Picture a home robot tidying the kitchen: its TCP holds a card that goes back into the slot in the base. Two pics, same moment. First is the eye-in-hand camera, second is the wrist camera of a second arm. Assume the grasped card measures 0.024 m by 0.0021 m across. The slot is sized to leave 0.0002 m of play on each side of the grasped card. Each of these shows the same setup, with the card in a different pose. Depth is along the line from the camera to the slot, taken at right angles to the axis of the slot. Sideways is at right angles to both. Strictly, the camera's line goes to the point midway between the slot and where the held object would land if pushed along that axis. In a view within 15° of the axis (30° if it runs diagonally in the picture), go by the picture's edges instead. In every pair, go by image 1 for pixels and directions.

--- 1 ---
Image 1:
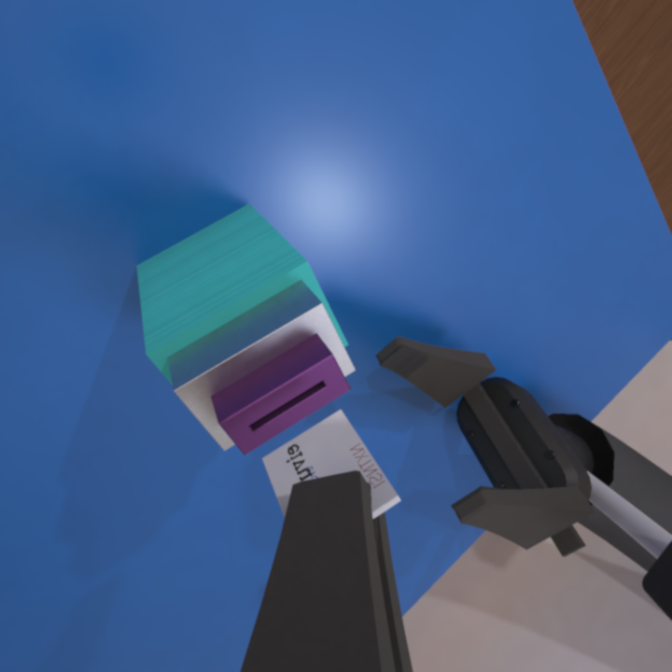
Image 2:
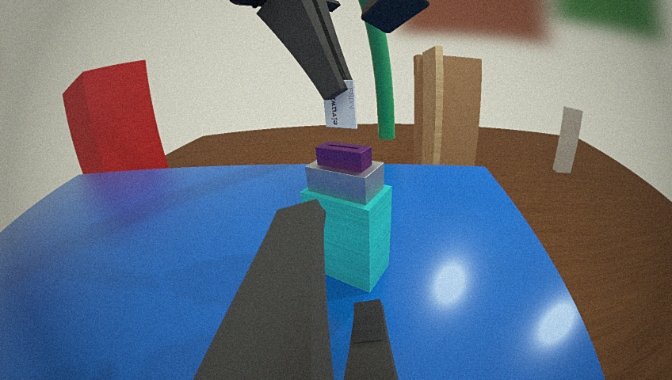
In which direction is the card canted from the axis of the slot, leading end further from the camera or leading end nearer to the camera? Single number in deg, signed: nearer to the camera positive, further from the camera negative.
0
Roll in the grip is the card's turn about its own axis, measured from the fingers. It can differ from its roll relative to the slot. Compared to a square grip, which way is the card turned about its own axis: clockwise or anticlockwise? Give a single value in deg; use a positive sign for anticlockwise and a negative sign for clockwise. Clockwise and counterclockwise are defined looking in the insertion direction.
0
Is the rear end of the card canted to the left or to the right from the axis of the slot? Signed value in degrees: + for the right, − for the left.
0
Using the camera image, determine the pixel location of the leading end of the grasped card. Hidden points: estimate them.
(303, 435)
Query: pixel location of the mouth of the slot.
(288, 406)
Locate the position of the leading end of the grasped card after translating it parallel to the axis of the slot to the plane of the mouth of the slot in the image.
(288, 406)
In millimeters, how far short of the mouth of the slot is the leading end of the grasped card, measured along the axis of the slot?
14 mm

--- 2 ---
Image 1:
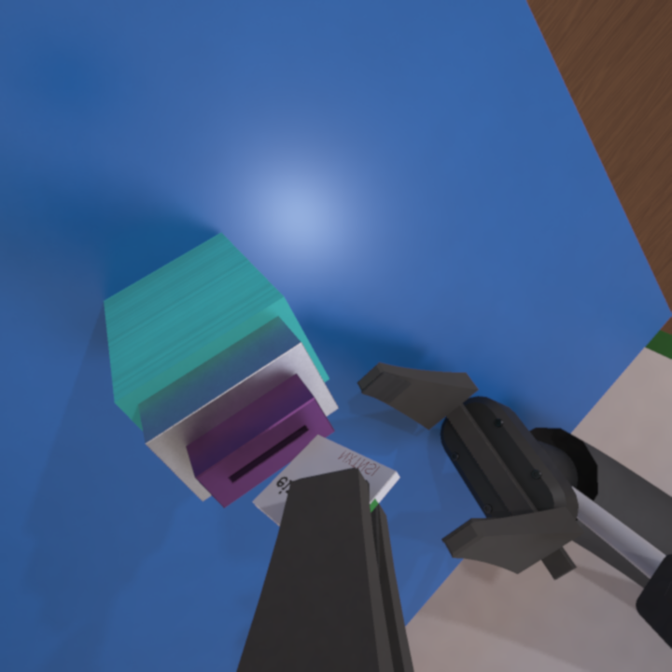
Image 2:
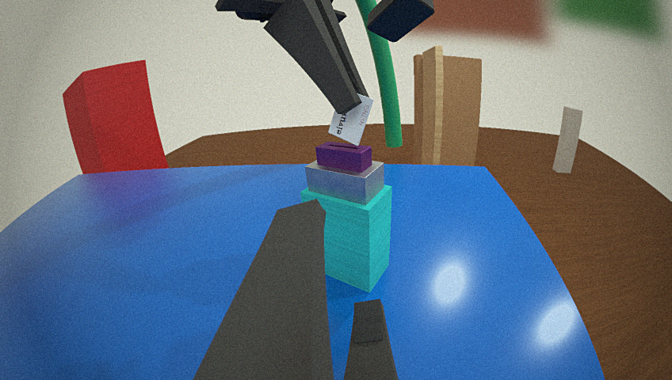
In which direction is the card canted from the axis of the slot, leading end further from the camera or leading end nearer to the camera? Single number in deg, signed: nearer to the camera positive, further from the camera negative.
-14
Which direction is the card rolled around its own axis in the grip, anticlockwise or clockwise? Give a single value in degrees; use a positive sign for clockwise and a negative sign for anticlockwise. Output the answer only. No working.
2
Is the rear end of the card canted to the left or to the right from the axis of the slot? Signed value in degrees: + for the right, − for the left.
16
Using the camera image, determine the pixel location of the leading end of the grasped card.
(288, 469)
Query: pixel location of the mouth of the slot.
(269, 454)
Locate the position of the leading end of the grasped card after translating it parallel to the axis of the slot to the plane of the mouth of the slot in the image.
(280, 454)
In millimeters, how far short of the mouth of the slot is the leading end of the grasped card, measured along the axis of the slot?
6 mm

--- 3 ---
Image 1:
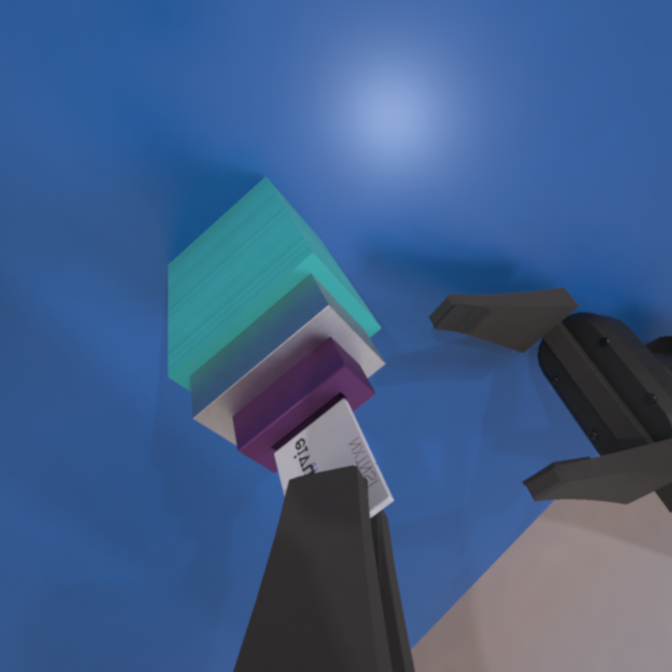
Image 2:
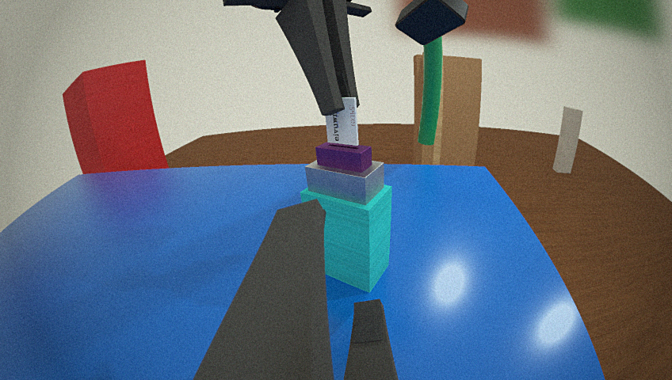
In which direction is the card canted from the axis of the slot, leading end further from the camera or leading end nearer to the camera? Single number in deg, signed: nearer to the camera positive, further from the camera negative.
0
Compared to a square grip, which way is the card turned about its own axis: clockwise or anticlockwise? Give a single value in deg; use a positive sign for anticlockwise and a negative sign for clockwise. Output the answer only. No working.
15
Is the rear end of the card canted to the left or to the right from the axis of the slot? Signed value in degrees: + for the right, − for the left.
0
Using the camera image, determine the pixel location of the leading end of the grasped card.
(310, 427)
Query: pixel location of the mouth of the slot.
(308, 422)
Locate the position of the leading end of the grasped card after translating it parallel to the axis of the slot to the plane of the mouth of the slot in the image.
(308, 422)
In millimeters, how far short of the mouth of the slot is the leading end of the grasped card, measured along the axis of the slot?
2 mm

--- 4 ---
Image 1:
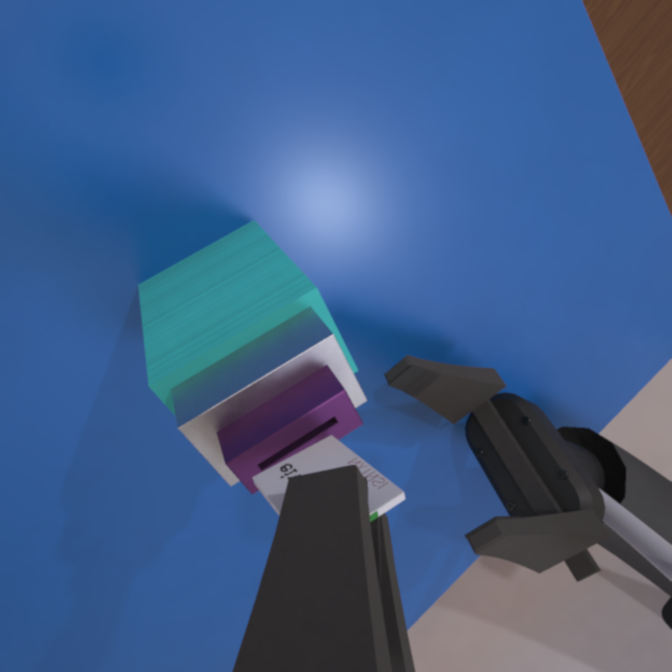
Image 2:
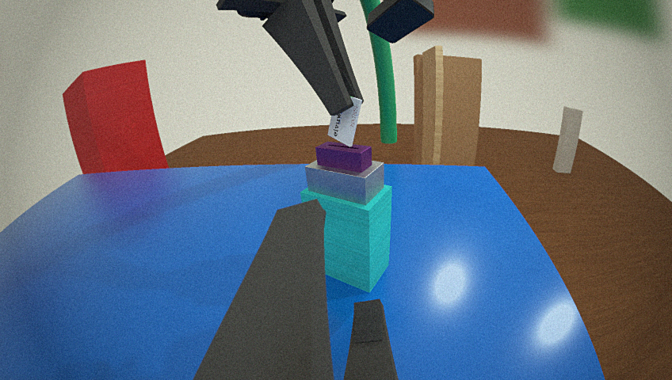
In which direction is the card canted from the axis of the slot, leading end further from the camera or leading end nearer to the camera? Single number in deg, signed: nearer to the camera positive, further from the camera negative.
-9
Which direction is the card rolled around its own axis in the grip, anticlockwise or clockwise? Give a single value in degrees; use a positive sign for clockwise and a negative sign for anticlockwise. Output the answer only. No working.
17
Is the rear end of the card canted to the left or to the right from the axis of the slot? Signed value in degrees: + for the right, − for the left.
12
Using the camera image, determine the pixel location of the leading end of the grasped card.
(294, 458)
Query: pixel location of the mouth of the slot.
(298, 443)
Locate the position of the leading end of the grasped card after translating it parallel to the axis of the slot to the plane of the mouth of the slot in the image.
(289, 448)
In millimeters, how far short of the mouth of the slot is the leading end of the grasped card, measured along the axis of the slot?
4 mm

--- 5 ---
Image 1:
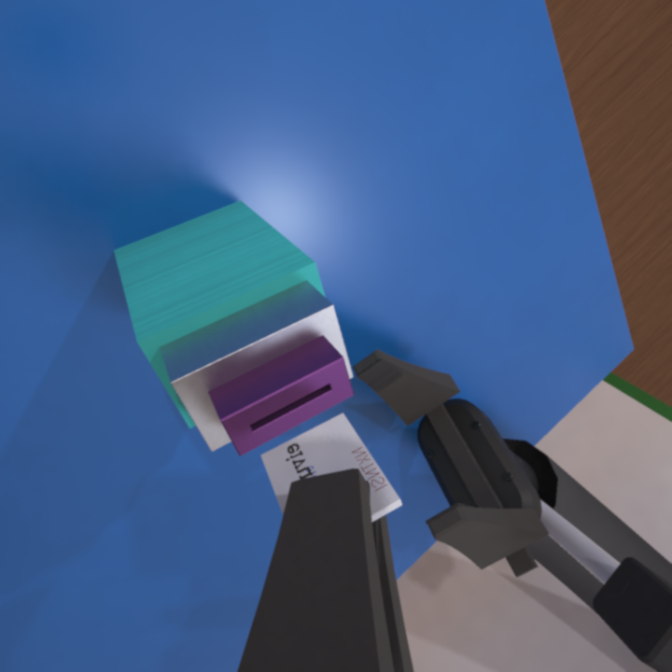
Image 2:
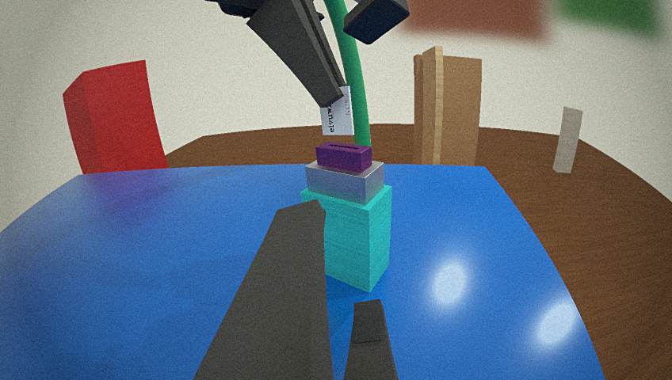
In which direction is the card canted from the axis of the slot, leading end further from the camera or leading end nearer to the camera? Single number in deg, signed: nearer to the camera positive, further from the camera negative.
-3
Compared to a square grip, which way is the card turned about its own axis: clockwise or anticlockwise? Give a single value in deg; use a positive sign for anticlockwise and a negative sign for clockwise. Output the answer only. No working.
-7
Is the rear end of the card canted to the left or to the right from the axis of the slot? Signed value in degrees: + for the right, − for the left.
-3
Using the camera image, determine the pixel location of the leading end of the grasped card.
(303, 435)
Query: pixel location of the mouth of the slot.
(292, 407)
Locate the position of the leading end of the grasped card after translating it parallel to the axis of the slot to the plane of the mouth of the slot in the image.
(291, 415)
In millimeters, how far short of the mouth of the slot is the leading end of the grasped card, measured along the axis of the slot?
9 mm

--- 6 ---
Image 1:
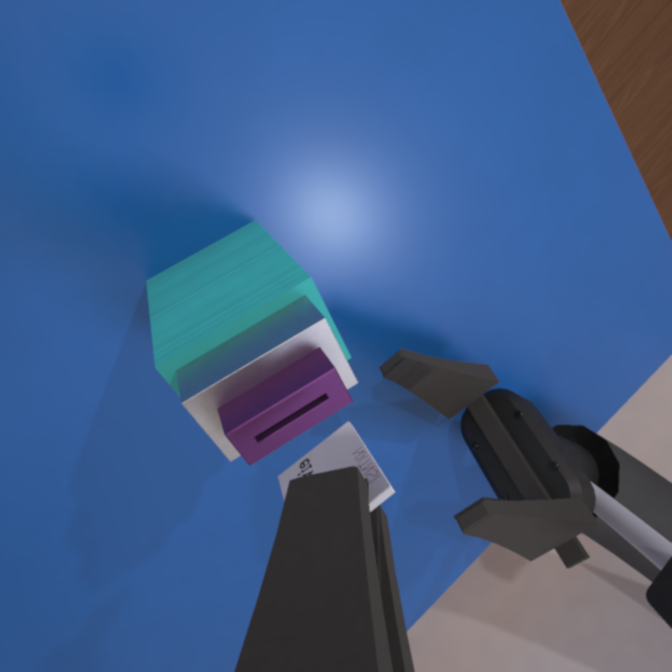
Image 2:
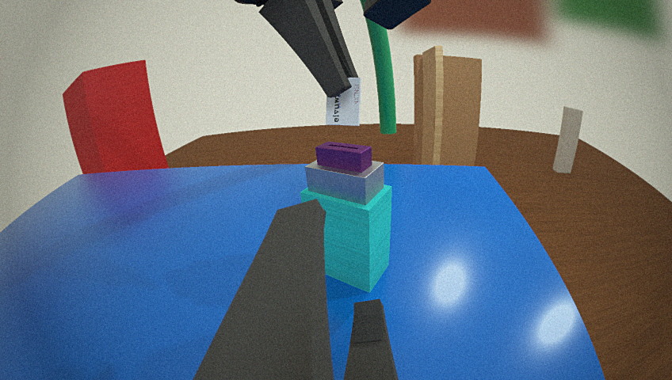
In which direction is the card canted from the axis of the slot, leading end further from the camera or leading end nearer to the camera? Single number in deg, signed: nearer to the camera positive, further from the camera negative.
-13
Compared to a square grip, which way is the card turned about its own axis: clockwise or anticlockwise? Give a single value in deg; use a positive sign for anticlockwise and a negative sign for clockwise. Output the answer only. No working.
8
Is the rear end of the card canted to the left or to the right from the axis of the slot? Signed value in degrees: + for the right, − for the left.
-2
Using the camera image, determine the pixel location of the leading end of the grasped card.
(315, 450)
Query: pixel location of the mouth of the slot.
(292, 418)
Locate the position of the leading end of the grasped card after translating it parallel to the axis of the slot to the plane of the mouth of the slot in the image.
(298, 417)
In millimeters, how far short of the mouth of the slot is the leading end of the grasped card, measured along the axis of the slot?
16 mm
